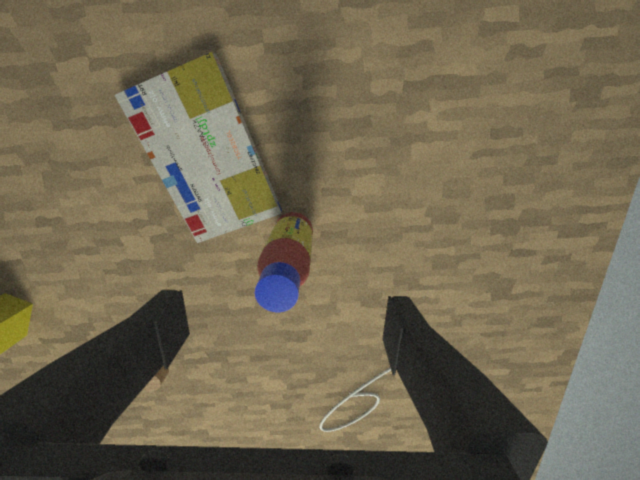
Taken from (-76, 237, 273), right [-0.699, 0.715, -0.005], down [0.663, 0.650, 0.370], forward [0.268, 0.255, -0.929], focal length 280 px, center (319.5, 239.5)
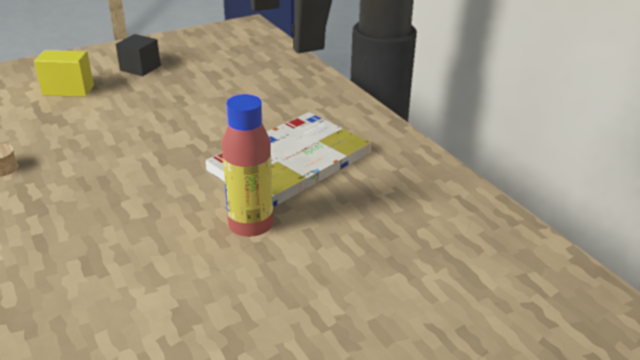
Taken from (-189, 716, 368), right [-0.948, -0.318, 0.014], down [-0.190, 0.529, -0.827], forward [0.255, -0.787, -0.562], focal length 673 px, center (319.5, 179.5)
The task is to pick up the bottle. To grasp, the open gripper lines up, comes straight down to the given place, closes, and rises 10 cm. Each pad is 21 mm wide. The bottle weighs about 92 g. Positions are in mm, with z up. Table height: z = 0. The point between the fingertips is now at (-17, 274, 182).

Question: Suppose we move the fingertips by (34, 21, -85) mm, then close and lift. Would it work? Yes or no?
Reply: Yes

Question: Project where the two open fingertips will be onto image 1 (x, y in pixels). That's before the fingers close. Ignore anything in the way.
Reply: (236, 284) and (343, 287)

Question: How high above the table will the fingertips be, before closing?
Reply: 97 mm

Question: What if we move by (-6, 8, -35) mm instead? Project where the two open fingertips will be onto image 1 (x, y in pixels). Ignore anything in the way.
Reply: (236, 273) and (388, 277)

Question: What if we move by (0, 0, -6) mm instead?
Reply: (192, 304) and (382, 309)
